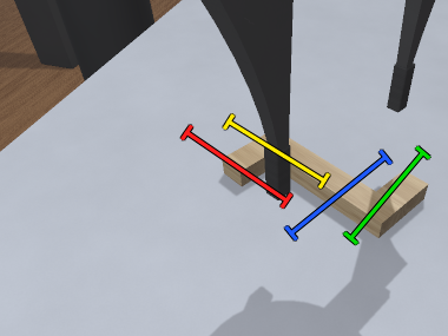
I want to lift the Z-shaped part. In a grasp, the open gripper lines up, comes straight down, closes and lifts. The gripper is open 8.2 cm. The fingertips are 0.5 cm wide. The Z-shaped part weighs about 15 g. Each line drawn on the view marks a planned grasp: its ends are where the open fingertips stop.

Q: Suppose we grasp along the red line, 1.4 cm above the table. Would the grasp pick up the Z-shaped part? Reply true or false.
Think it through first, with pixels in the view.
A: Open fingertips: (186, 132) and (286, 200)
Way in: clear.
Between the pads: nothing. They close 0.3 cm short of it.
Answer: false
